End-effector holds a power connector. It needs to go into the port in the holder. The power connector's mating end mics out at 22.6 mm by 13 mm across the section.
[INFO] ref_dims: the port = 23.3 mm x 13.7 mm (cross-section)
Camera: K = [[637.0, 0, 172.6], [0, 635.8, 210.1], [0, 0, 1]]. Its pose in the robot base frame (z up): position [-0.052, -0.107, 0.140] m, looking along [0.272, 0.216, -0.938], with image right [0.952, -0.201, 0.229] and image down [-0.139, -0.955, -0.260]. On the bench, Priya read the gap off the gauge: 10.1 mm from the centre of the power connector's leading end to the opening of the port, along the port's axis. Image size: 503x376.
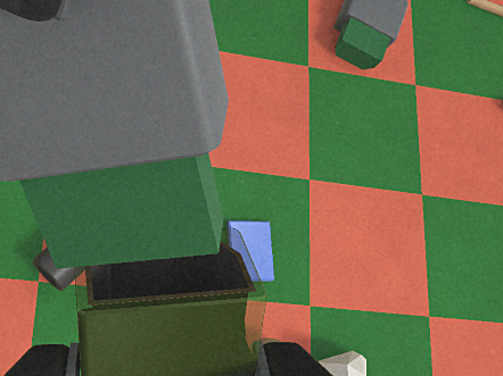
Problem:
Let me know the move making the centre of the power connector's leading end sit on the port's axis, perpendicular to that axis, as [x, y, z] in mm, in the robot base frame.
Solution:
[4.8, 3.2, -2.9]
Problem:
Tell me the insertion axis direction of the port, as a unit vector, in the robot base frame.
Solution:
[0.00, -0.67, -0.74]
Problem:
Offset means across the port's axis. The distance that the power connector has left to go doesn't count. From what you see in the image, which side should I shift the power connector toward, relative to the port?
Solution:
The right
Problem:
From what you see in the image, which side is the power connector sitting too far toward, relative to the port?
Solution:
The left
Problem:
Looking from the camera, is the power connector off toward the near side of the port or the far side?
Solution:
Near side
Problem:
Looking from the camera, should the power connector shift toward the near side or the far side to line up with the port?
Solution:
Far side
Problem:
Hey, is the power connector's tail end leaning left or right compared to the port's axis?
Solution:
left
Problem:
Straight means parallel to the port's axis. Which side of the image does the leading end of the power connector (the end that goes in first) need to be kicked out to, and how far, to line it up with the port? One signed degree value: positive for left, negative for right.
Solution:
15.2°
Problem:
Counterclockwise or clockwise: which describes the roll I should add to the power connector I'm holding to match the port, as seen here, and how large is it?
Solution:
Counterclockwise, 18.0°.
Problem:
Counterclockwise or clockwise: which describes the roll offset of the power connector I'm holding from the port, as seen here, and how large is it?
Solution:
Clockwise, 18.0°.
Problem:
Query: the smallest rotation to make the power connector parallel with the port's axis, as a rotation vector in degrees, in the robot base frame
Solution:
[6, 10, -9]
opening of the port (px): (165, 265)
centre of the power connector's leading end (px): (144, 233)
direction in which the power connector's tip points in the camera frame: [0.23, 0.82, 0.52]
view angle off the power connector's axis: 57.6 degrees
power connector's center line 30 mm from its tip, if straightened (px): (146, 21)
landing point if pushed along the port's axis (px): (143, 288)
